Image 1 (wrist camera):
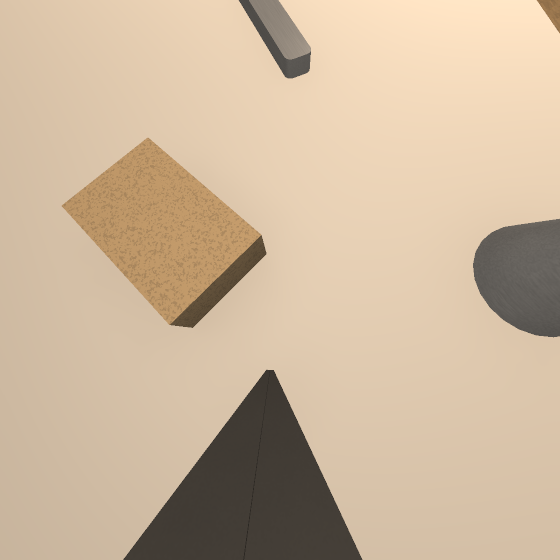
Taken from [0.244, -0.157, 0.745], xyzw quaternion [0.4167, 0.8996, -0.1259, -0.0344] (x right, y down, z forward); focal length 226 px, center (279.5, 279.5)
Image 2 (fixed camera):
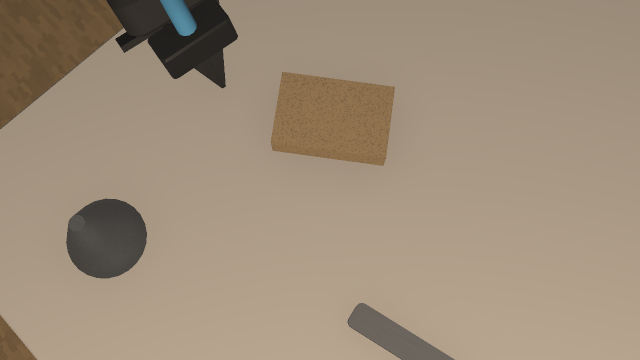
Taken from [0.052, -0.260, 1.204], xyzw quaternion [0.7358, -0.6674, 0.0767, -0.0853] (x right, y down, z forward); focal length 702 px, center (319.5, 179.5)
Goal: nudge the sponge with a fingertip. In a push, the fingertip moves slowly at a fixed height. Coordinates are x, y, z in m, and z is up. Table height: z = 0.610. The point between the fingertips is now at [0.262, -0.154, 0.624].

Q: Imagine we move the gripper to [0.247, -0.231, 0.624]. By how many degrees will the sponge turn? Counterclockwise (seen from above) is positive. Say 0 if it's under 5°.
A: 0

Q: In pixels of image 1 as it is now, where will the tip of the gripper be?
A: [188, 259]

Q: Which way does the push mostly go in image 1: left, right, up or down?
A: up

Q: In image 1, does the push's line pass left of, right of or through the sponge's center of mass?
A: Through it

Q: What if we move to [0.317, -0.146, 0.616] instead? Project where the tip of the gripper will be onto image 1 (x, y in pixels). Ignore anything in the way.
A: [210, 472]
